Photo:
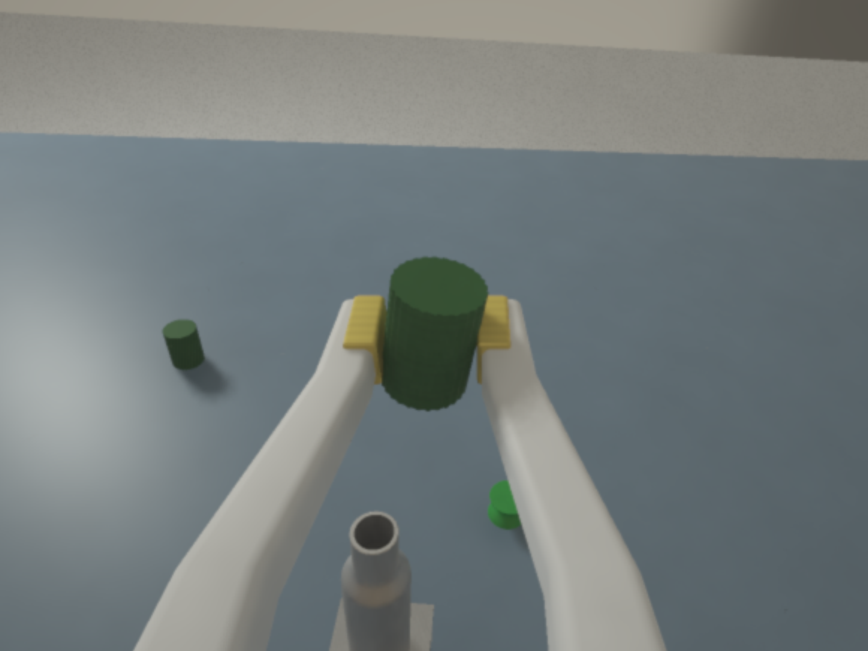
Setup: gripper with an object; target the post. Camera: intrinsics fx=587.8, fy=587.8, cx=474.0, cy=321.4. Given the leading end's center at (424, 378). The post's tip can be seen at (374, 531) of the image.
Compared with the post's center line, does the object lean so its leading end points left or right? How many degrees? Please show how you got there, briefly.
Leading end at (424, 378)
20 mm back along its center line: (434, 316)
If it were straight, that would be at (426, 314)
The difference has a component of 8.1 px right
At about 4.39 px/mm, that's 8.1 / 4.39 = 1.8 mm
Its upper end leans asin(1.8 / 20) = 5° that way, so its leading end points left
Answer: Left, 5 degrees
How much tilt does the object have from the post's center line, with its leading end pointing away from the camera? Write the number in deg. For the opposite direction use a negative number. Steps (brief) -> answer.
If it were straight, the object would be seen about 47° from end-on
It's seen about 45° from end-on
Its upper end leans 47 - 45 = 2° toward the camera, so its leading end points away from the camera
Answer: 2
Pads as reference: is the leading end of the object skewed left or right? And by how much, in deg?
Left, 10 degrees
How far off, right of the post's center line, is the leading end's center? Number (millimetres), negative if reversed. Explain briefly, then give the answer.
Leading end at (424, 378), post at (374, 531)
Gap along the axis ≈ 66.2 mm
Pushed straight on, it lands at (418, 530)
Its miss has a component of 44.6 px right
Scale that way ≈ 3.19 px/mm
Offset = 44.6 / 3.19 = 14.0 mm
Answer: 14.0
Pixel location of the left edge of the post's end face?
(349, 533)
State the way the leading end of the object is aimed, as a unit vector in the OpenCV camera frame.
[-0.17, 0.76, 0.62]
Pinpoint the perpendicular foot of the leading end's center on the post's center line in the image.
(367, 378)
